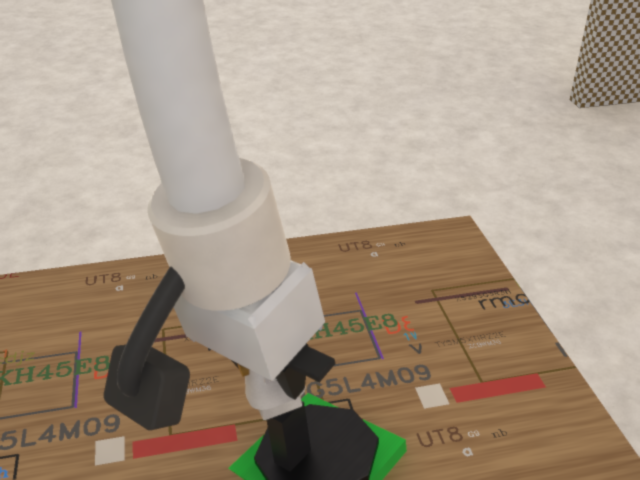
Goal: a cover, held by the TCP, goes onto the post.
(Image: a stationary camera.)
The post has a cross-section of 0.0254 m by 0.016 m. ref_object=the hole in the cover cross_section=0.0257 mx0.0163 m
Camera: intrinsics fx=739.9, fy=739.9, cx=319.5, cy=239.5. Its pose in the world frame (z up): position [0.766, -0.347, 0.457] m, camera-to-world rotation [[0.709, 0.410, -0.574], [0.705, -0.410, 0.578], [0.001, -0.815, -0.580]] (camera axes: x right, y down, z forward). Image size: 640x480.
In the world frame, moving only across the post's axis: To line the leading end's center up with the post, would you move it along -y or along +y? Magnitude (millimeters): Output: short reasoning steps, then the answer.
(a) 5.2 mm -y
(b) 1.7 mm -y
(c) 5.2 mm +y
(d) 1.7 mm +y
Move right ≈ 3.8 mm, along [0.58, 0.81, 0.08]
Move to the far side ≈ 3.6 mm, along [-0.81, 0.58, -0.09]
y: 3.8 × 0.81 + 3.6 × 0.58 = 5.2 mm
Answer: c
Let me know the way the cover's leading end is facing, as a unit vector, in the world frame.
[0.19, 0.02, -0.98]
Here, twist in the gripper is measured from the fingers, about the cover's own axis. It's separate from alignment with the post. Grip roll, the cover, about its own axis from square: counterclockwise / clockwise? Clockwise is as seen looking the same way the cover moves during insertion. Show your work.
Across its leading end, its midline runs from [259, 412] to [298, 398]
Square in the fingers, that would run from [265, 417] to [292, 393]
So it's rolled about 30° clockwise
Answer: Clockwise
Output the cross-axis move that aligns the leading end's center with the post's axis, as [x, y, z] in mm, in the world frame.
[-0.7, 5.3, 0.0]
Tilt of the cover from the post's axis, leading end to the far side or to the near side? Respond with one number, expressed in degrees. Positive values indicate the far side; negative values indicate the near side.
-3
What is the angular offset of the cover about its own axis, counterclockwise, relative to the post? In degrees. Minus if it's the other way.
-30
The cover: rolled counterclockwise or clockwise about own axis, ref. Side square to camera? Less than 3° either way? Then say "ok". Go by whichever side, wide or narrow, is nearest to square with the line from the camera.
Counterclockwise
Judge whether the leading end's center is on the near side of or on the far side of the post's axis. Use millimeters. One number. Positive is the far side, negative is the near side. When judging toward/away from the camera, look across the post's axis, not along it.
-3.6
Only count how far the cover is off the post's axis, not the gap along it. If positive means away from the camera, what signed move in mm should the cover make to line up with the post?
+3.6 mm
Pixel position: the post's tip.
[284, 408]
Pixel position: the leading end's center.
[278, 405]
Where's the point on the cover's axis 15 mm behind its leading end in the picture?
[275, 389]
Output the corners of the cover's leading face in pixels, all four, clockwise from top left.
[255, 404], [293, 390], [302, 406], [263, 421]
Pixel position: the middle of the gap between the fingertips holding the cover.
[272, 380]
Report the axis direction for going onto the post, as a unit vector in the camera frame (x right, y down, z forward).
[0.10, 0.85, 0.51]
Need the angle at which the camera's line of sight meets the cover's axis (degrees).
50
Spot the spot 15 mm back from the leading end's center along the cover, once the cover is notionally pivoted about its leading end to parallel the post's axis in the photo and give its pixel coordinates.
[276, 389]
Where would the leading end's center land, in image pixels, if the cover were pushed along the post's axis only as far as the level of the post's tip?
[280, 412]
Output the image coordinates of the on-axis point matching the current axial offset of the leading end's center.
[283, 400]
